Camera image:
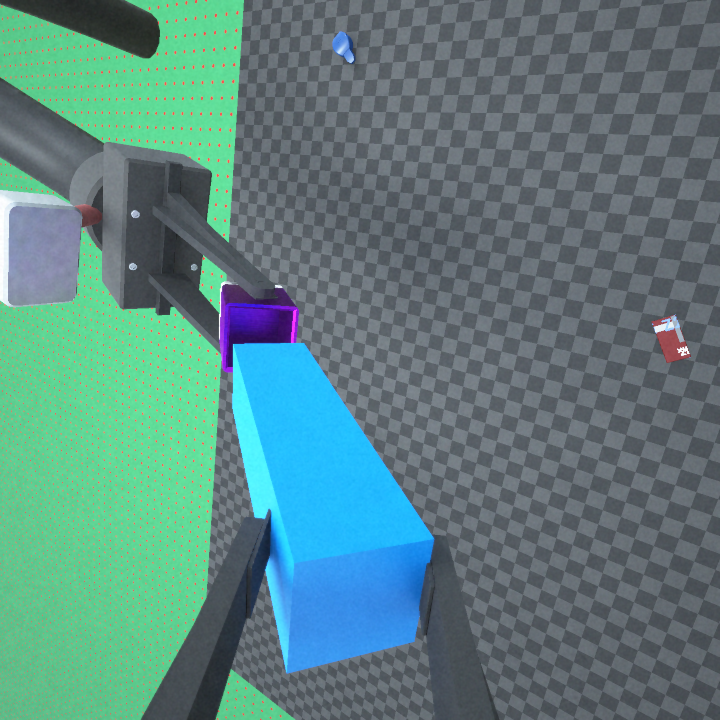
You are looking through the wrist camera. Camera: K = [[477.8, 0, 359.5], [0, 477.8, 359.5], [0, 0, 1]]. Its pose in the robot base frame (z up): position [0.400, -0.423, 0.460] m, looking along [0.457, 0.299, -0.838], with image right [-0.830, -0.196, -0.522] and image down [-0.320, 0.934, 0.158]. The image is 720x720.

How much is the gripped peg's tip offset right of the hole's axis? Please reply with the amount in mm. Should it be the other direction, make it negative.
-2.3

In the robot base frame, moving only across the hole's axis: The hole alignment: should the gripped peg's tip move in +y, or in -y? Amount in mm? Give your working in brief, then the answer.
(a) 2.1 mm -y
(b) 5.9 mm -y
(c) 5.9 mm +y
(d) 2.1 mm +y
Move right ≈ 2.3 mm, along [-0.58, -0.43, -0.69]
Move away from the camera ≈ -5.5 mm, along [-0.28, 0.90, -0.33]
y: 2.3 × -0.43 + -5.5 × 0.9 = -5.9 mm
So: b

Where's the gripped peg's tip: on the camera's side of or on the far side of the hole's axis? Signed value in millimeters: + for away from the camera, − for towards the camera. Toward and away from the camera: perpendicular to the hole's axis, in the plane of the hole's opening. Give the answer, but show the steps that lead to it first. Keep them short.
Tip at (268, 375), hole at (260, 339)
Gap along the axis ≈ 29.6 mm
Pushed straight in, it lands at (260, 351)
Its miss has a component of 11.2 px away from the camera
Scale that way ≈ 2.04 px/mm
Offset = 11.2 / 2.04 = 5.5 mm
So: 5.5

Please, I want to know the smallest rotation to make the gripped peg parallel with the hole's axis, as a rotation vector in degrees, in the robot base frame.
[1, 2, 1]

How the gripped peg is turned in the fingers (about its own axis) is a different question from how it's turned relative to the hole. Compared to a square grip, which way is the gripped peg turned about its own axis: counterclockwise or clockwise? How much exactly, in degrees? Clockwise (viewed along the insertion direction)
clockwise, 1 degree

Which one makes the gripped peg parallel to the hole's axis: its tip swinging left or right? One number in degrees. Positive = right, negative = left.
1

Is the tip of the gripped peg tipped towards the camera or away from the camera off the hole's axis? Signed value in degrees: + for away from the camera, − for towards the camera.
-2

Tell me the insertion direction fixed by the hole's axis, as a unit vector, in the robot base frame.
[0.77, 0.00, -0.64]

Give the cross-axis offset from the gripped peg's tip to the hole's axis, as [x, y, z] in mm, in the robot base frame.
[0.2, -5.9, 0.3]
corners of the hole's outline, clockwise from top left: (230, 308), (294, 311), (288, 368), (227, 367)
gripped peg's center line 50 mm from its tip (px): (292, 437)
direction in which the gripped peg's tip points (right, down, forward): [-0.32, -0.36, 0.87]
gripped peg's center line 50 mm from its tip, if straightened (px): (288, 434)
